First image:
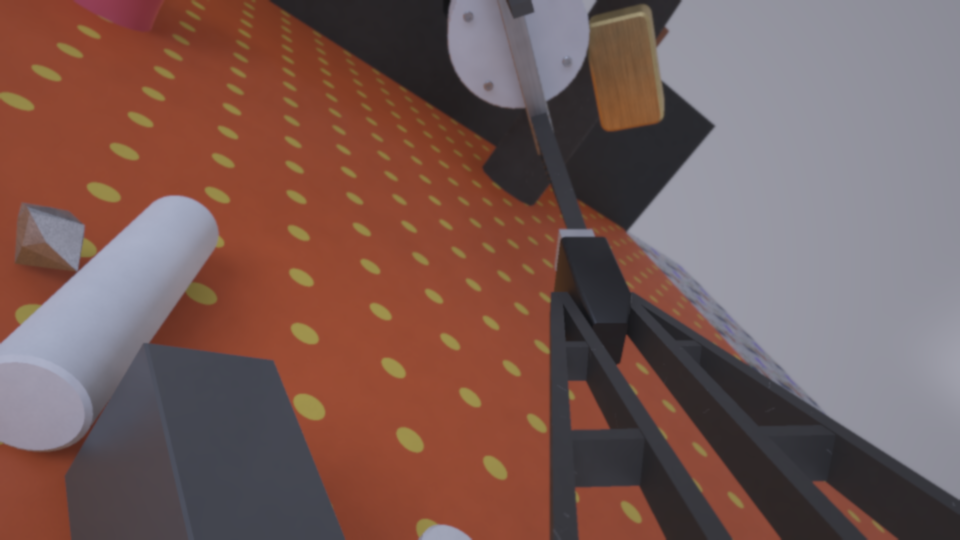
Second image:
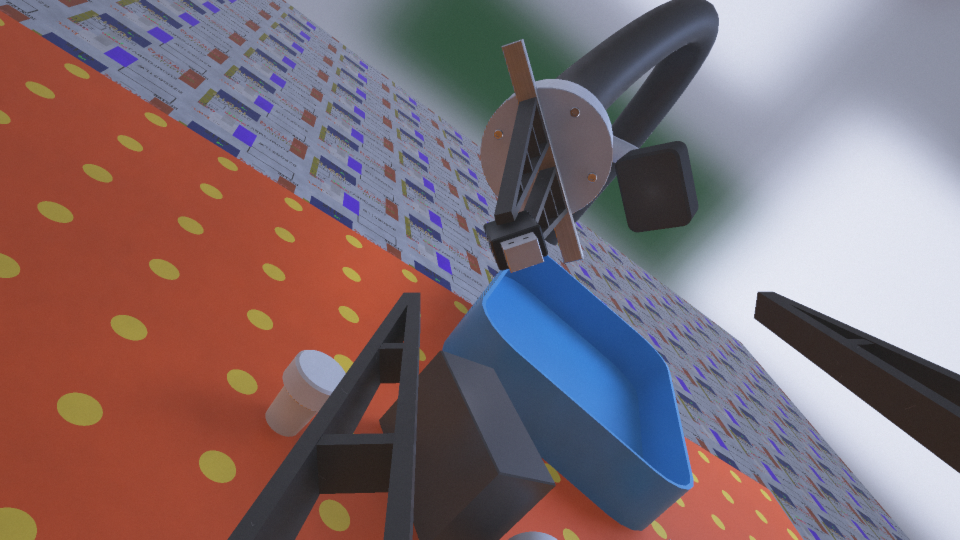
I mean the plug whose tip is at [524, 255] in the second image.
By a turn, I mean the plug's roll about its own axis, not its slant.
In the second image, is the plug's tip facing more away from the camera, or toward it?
toward
